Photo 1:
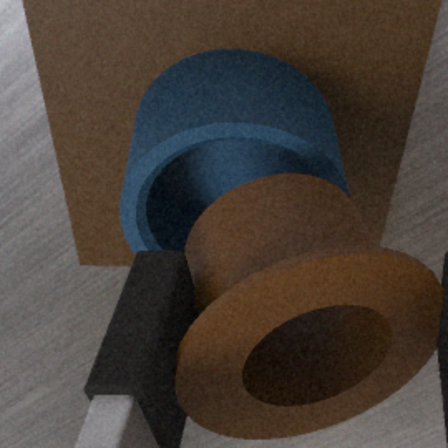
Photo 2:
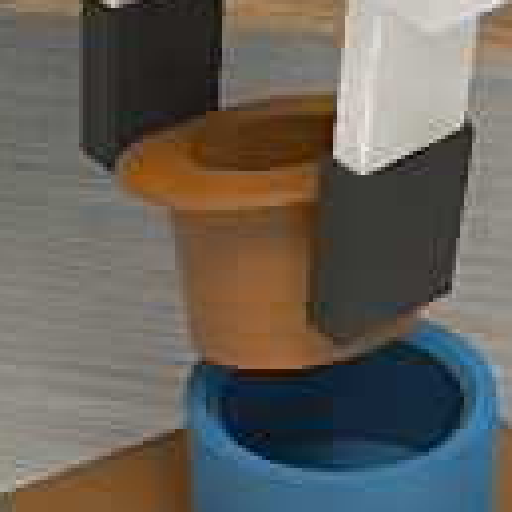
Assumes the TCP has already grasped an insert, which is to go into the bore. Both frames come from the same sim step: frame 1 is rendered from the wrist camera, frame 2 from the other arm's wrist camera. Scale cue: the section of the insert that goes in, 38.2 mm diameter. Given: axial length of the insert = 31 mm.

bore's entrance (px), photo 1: (239, 222)
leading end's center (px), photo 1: (275, 247)
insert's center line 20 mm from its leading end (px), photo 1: (302, 316)
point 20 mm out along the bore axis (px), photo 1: (241, 286)
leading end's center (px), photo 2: (304, 319)
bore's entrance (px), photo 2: (340, 389)
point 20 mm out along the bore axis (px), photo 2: (339, 285)
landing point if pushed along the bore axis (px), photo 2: (305, 373)
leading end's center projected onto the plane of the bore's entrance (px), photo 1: (272, 216)

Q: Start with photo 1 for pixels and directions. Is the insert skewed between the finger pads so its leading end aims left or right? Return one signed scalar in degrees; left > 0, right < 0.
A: 21

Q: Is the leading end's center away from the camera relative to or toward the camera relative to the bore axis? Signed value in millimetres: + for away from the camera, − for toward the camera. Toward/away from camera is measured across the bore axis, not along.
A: -1

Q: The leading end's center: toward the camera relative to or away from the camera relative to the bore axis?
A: toward

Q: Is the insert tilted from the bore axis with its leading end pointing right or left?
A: left

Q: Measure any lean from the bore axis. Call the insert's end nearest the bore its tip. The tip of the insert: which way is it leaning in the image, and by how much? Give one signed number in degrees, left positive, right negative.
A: 12°

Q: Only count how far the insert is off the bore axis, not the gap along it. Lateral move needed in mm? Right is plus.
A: -7 mm

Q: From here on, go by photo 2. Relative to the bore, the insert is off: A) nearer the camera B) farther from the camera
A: B

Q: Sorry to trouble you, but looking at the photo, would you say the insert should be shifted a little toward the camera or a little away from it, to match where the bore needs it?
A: toward
